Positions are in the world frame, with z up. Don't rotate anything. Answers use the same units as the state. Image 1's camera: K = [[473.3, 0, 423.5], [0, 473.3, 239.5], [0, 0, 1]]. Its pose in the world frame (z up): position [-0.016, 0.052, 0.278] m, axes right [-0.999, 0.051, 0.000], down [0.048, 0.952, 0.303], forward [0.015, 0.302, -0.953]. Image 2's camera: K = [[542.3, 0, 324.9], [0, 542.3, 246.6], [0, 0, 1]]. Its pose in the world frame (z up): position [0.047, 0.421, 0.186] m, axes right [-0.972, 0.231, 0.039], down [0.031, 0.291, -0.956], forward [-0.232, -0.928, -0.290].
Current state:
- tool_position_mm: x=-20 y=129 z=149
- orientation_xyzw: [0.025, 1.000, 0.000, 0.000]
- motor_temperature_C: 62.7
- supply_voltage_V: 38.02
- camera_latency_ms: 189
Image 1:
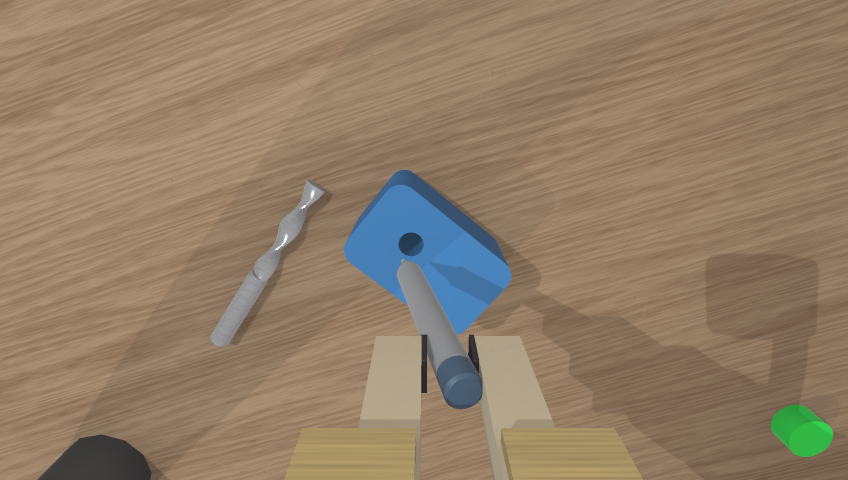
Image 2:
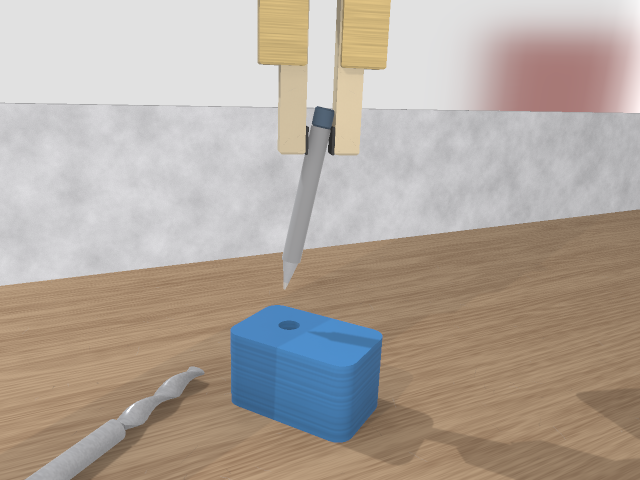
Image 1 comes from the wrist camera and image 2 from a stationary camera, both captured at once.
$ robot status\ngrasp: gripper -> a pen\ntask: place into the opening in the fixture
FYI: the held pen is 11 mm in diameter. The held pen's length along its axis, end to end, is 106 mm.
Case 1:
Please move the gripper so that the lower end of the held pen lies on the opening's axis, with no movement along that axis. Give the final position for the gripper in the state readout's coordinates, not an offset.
x=-23 y=129 z=149
